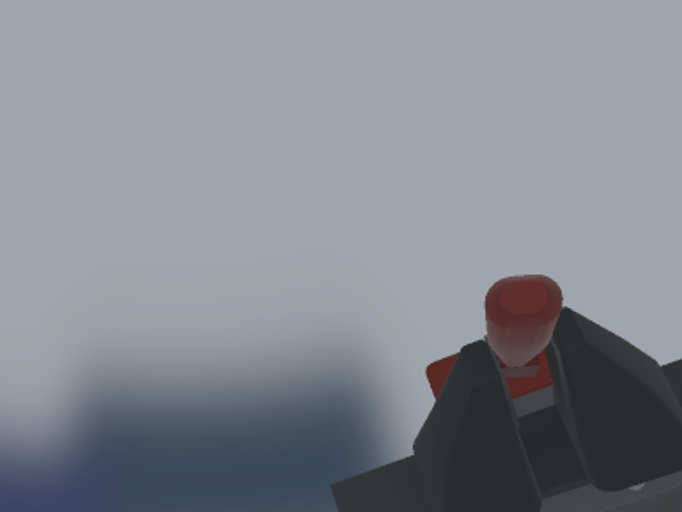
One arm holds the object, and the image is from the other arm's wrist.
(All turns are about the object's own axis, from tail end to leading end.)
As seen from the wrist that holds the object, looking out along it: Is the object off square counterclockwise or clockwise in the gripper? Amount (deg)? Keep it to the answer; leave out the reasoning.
counterclockwise, 18 degrees

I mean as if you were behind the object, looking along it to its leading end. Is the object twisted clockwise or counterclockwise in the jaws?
counterclockwise
